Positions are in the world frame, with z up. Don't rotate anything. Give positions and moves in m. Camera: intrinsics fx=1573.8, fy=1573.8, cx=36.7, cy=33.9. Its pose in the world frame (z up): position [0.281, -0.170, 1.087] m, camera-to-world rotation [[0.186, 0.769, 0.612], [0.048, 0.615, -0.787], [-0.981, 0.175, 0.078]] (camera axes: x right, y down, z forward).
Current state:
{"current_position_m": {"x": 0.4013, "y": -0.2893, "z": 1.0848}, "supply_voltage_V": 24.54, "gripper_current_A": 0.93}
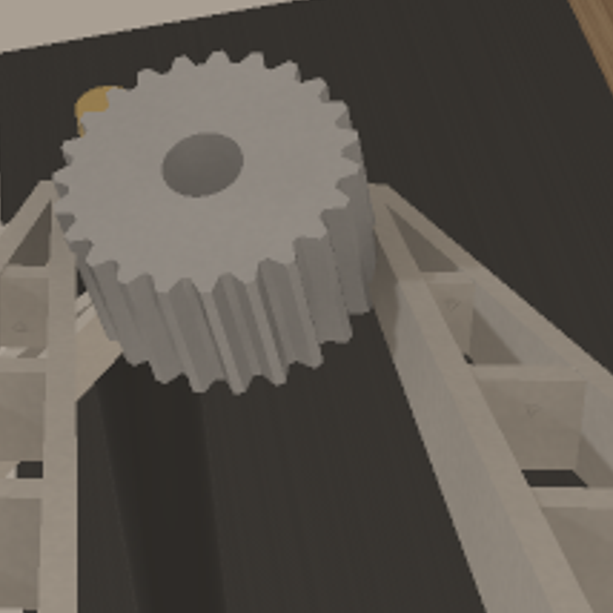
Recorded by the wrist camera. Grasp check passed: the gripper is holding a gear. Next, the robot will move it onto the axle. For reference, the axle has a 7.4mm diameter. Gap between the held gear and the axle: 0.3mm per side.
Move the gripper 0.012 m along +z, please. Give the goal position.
{"x": 0.4013, "y": -0.2893, "z": 1.0968}

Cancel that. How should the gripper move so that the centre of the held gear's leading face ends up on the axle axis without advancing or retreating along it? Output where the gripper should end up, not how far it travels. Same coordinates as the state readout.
{"x": 0.4008, "y": -0.3199, "z": 1.0958}
